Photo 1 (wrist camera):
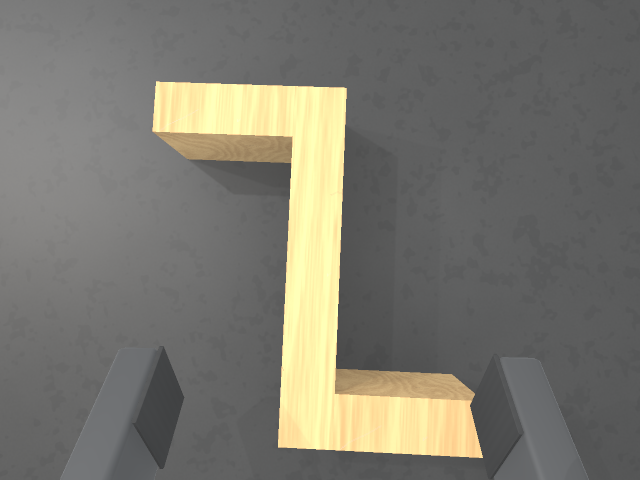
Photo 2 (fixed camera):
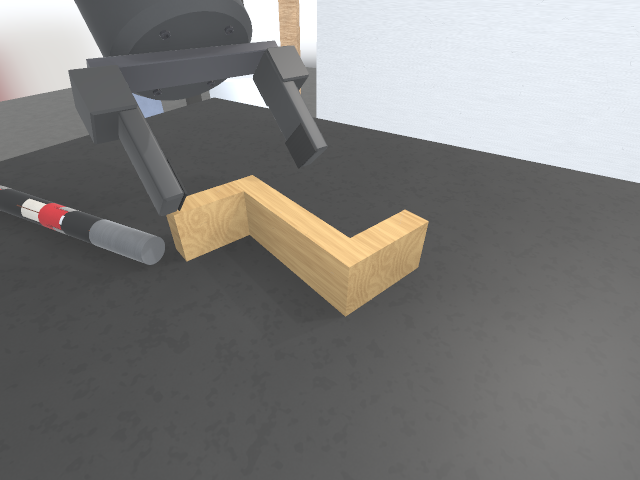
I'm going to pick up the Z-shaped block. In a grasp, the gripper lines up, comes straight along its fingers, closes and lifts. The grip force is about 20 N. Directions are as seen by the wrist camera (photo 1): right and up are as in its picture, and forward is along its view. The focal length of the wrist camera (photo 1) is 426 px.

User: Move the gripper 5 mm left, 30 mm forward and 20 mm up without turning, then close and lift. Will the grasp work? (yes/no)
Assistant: no

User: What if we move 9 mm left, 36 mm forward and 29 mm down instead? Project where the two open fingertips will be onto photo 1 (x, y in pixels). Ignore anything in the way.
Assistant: (184, 426) and (414, 433)

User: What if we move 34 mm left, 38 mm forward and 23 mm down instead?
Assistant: (113, 404) and (338, 411)

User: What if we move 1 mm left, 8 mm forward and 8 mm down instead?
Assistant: (180, 392) and (463, 400)
